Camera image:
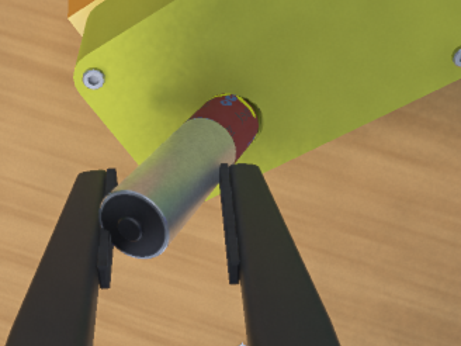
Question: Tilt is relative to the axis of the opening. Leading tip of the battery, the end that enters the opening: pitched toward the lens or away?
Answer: Away
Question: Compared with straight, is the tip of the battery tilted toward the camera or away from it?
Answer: The tip is tilted 12° away from the camera.
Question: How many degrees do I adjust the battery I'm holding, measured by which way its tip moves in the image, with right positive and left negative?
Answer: -23°
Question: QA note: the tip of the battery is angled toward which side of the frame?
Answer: Right
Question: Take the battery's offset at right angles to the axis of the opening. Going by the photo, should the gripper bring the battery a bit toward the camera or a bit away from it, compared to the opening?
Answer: A bit away from the camera, 2.6 mm.
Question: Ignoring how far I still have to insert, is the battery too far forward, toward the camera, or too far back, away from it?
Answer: It's too far forward.
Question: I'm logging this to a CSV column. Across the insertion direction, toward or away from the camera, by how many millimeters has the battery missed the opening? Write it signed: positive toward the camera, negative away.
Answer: 2.6
